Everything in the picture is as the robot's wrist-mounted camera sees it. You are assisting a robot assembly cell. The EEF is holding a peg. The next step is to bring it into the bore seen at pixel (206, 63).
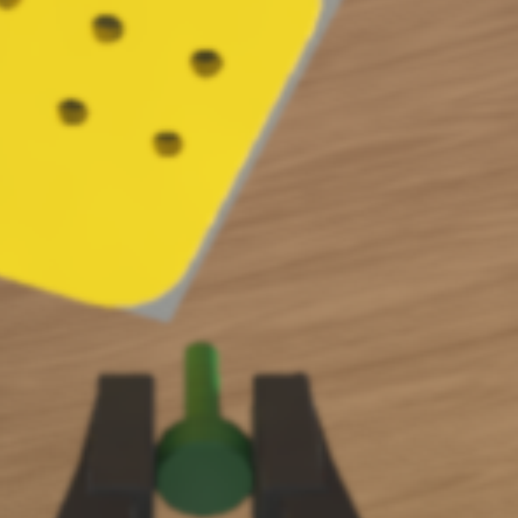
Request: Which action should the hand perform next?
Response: Tilt the peg's tail end 10 degrees farther from the camera, pivoting on its tip. Move the peg 2.3 mm right and 21.6 mm closer to the camera. Then push it straight in.
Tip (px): [200, 355]
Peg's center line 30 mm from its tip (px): [204, 467]
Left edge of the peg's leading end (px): [183, 355]
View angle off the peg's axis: 34 degrees
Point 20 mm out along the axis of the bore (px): [207, 117]
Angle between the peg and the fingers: 0 degrees
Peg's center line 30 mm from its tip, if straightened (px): [202, 491]
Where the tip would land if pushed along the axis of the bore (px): [197, 152]
